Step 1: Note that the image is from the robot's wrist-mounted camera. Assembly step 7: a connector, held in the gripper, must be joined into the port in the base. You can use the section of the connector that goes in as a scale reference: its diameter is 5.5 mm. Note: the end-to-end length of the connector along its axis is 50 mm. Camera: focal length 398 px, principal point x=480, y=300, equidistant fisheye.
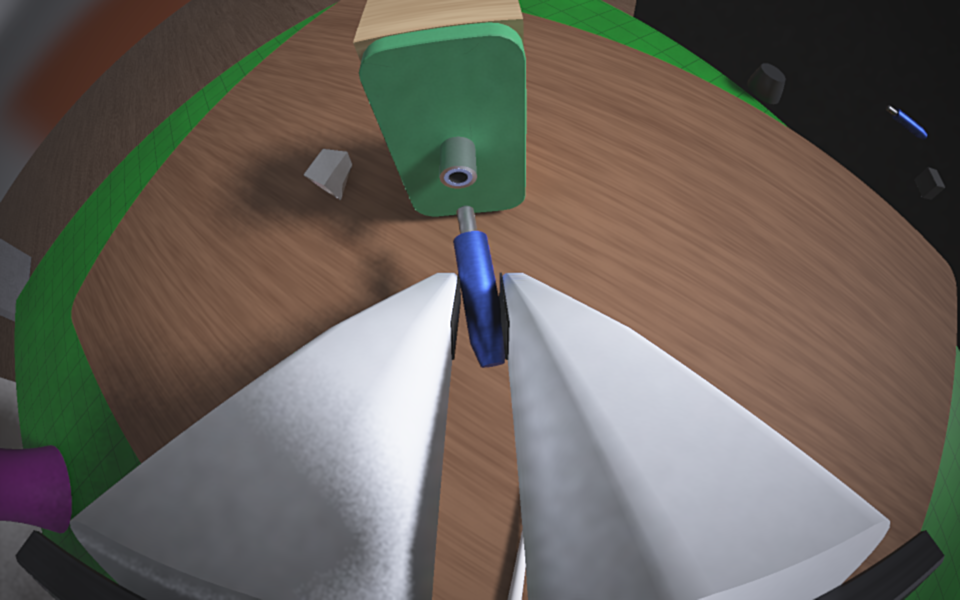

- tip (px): x=464, y=208
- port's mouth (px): x=458, y=177
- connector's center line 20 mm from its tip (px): x=474, y=266
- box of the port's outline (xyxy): [448, 171, 468, 183]
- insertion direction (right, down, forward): [-0.05, -0.94, 0.35]
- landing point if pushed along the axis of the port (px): x=464, y=195
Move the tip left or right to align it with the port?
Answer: left
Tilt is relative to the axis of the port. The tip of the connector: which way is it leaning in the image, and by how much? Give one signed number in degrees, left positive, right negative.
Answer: 7°
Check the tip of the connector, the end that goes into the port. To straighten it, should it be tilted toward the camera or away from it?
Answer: Away from it
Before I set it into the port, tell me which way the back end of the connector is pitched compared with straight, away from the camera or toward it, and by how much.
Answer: Away from the camera by 3°
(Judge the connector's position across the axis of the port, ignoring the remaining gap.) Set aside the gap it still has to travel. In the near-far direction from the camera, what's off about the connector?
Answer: It's too far from the camera.
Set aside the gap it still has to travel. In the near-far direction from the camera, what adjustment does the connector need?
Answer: Move it nearer the camera.
